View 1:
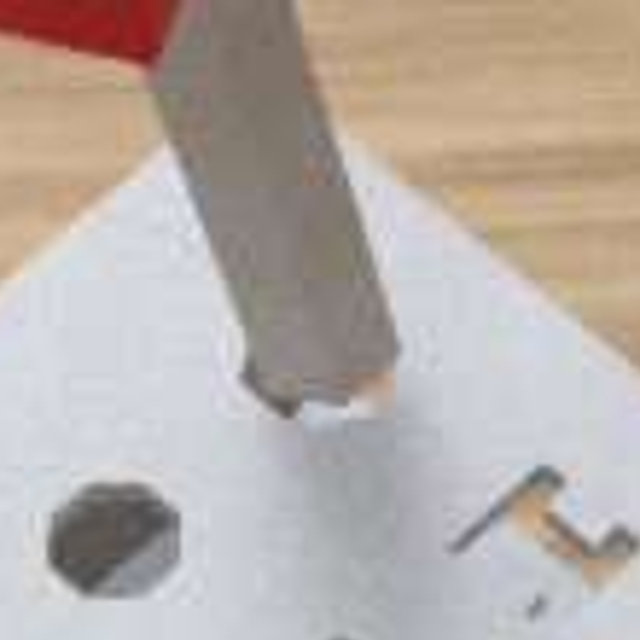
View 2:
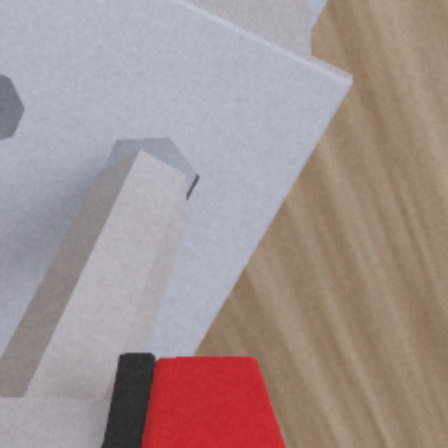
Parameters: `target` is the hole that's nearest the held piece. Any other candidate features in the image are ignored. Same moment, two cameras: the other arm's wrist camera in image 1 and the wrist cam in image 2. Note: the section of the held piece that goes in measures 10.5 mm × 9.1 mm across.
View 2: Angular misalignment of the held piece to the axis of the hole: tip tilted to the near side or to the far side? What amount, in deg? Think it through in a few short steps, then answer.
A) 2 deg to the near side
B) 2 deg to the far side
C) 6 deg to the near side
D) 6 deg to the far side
If it were straight, the held piece would be seen about 30° from end-on
It's seen about 24° from end-on
Its back end leans 30 - 24 = 6° to the near side, so its tip points to the far side
=> D
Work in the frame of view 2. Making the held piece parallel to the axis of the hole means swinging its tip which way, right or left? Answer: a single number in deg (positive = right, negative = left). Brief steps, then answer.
Tip at [143, 197]
30 mm back along its center line: [86, 331]
If it were straight, that would be at [115, 372]
The difference has a component of 34.3 px left
At about 11.89 px/mm, that's 34.3 / 11.89 = 2.9 mm
Its back end leans asin(2.9 / 30) = 6° that way, so its tip points right
=> -6
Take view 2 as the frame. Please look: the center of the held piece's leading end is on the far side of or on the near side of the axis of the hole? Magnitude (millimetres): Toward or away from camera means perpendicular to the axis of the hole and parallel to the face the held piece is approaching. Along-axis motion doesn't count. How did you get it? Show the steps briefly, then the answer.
View 2: tip at [143, 197], hole at [148, 179]
View 1: tip at [325, 340], hole at [320, 361]
Let g be the gap along the axis, d the offset away from view 2's camera, and s the offset to the right in view 2
s ≈ -0.2 mm
In view 2 it looks 1.9 mm out along the axis: 0.49 g + 0.87 d = 1.9
In view 1 it looks 1.2 mm out along the axis: 0.58 g - 0.45 d + 0.68 s = 1.2
Solving: g = 2.8 mm, d = 0.6 mm
=> Far side, 0.6 mm
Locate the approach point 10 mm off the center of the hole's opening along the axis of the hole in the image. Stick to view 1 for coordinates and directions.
[311, 263]
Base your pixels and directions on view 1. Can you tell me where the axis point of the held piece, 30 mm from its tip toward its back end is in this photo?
[216, 29]
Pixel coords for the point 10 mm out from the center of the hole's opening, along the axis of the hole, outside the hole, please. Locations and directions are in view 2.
[140, 228]
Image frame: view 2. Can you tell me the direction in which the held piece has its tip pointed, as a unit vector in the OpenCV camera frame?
[0.06, -0.49, 0.87]
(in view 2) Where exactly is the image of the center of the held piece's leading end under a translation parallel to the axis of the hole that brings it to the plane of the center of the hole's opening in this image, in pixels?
[145, 184]
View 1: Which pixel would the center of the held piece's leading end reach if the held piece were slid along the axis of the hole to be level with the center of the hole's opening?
[327, 366]
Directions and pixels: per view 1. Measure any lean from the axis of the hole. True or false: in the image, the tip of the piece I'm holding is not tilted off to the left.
True
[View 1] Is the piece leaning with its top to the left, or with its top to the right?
Top to the left
